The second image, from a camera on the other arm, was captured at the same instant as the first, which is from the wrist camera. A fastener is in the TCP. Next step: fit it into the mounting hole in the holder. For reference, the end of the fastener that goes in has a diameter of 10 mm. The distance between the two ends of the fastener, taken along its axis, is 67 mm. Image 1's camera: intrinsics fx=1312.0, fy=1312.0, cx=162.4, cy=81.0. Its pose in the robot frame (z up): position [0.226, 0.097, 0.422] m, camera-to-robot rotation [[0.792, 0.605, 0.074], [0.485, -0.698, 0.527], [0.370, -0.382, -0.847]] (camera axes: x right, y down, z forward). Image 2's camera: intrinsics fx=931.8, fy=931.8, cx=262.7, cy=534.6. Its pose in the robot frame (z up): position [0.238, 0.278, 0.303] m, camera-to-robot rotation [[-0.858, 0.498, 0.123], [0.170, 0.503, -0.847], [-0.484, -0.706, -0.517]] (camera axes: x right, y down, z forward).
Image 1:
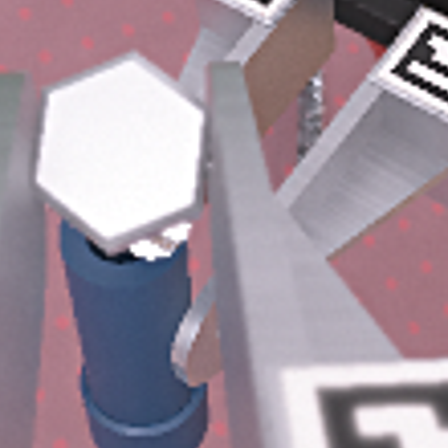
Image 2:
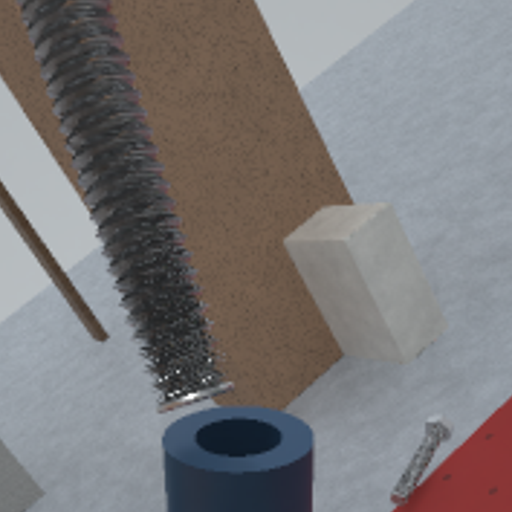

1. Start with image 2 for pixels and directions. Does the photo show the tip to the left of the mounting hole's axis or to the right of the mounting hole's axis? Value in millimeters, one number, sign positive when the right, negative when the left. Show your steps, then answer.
Tip at (196, 402), mounting hole at (238, 436)
Gap along the axis ≈ 5.1 mm
Pushed straight in, it lands at (197, 442)
Its miss has a component of 40.7 px to the left
Scale that way ≈ 8.4 px/mm
Offset = 40.7 / 8.4 = 4.8 mm
Answer: -4.8

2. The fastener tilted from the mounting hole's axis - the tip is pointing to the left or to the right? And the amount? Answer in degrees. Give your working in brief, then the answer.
Tip at (196, 402)
30 mm back along its center line: (110, 141)
If it were straight, that would be at (184, 121)
The difference has a component of 82.5 px to the left
At about 9.6 px/mm, that's 82.5 / 9.6 = 8.6 mm
Its back end leans asin(8.6 / 30) = 17° that way, so its tip points to the right
Answer: right, 17 deg

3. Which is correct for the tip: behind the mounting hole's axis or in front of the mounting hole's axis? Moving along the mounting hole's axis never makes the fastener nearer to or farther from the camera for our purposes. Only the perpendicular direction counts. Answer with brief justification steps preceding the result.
Image 2: tip at (196, 402), mounting hole at (238, 436)
Image 1: tip at (152, 222), mounting hole at (122, 232)
Let g be the gap along the axis, d the offset away from image 2's camera, and s the offset to the right in image 2
s ≈ -4.8 mm
In image 2 it looks 4.0 mm out along the axis: 0.9 g + 0.43 d + 0.01 s = 4.0
In image 1 it looks 0.8 mm out along the axis: 0.56 g - 0.6 d + 0.58 s = 0.8
Solving: g = 5.1 mm, d = -1.2 mm
Answer: in front

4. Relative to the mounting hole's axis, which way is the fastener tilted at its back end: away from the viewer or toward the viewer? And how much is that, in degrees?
away, 23 deg
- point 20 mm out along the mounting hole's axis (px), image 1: (110, 146)
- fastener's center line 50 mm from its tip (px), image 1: (130, 172)
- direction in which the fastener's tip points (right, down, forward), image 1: [0.04, 0.20, 0.98]
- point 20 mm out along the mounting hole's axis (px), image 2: (235, 269)
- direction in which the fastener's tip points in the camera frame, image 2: [0.31, 0.94, 0.16]
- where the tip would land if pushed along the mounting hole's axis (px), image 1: (155, 242)

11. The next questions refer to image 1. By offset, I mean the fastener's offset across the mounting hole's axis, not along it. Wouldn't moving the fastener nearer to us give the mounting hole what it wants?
No

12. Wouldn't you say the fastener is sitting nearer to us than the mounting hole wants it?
Yes
